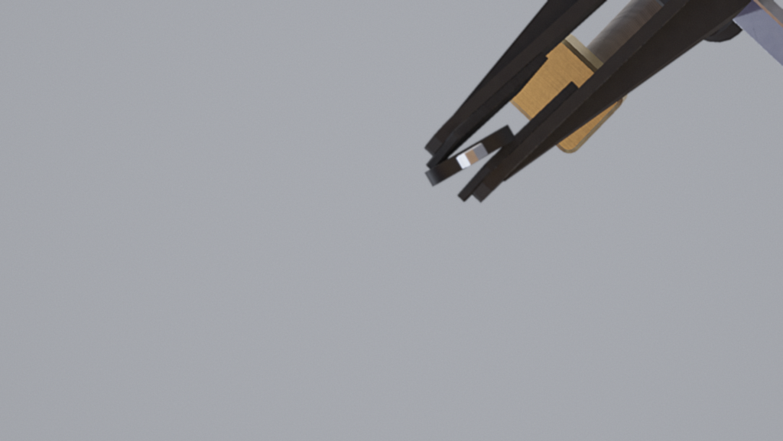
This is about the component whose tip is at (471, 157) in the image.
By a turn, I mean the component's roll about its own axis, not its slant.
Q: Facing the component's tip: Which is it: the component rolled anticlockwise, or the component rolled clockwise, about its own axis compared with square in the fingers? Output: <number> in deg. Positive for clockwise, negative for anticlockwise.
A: 16
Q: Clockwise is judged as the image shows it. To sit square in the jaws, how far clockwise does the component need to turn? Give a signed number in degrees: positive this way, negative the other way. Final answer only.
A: -16
